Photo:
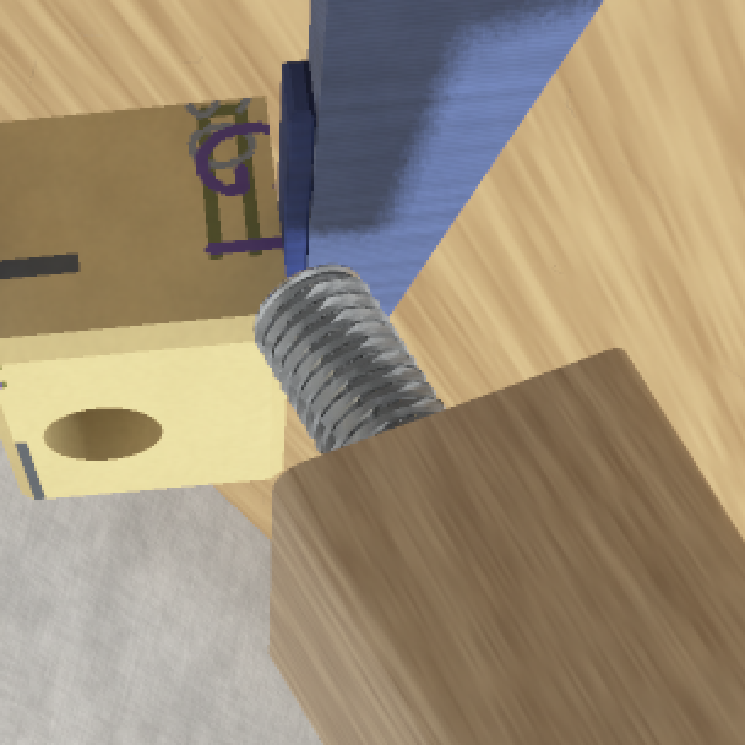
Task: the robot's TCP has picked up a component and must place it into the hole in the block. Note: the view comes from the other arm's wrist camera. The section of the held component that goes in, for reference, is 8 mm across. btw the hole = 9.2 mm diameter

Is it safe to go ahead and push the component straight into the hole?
Not yet. Swing the component's back end 19° left and 11° farther from the camera, pivoting on its leading end. Shift the component 14.9 mm left and 19.4 mm farther from the camera. Then guide it straight in.
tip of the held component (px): [306, 307]
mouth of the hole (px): [103, 435]
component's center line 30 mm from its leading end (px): [542, 691]
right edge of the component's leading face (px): [360, 287]
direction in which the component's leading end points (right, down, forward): [-0.37, -0.78, 0.50]
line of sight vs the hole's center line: 64°
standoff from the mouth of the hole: 1.7 mm
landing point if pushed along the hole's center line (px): [303, 284]
